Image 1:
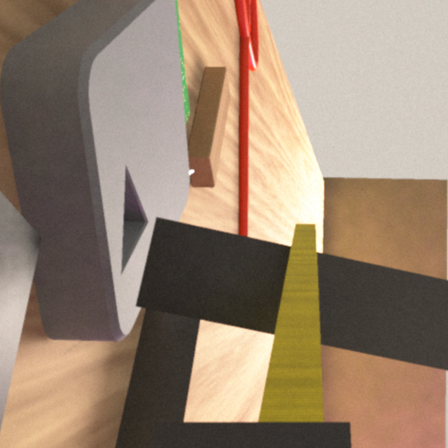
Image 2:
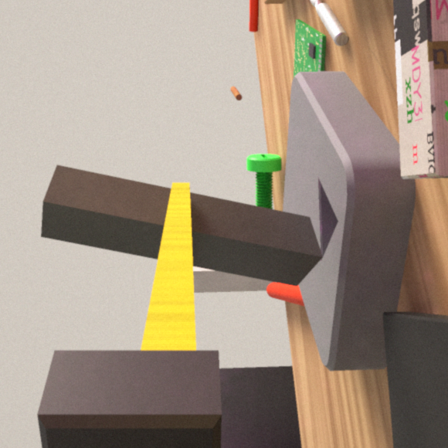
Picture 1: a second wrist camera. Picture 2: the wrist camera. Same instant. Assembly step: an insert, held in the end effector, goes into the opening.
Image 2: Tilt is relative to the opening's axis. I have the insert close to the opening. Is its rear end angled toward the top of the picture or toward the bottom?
Top
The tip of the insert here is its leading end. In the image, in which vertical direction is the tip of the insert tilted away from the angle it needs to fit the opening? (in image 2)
Down
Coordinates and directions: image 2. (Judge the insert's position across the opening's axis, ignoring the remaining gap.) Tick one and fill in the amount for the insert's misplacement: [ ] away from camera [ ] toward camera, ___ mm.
Toward camera, 15 mm
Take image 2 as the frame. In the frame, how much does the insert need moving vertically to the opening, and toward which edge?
9 mm, toward the top edge
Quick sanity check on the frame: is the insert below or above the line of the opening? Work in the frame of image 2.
Below
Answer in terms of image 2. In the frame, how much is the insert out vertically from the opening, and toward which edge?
9 mm, toward the bottom edge
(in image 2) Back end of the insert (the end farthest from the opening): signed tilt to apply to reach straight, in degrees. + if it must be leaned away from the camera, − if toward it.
6°
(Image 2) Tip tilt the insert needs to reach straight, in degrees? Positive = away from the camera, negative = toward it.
-6°
